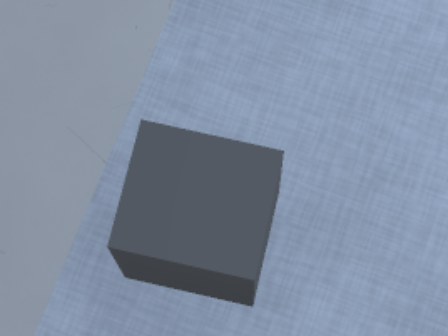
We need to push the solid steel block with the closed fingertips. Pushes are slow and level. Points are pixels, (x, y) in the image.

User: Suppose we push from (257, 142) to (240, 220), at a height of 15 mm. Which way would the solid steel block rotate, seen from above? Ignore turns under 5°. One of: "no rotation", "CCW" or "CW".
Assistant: CW
